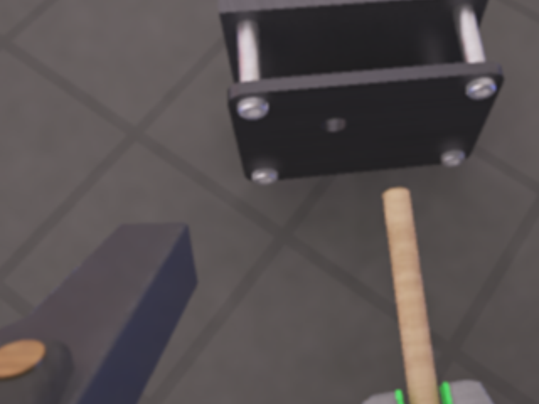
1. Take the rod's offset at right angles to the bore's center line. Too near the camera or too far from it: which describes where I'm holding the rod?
Too far from it.

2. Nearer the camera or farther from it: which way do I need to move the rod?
Nearer the camera.

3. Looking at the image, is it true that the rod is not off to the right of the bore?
No

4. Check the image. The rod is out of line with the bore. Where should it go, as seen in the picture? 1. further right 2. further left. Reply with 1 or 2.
2

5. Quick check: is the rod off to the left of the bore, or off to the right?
It's off to the right.

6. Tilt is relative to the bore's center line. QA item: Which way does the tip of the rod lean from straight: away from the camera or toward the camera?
The tip leans 4.9° toward the camera.
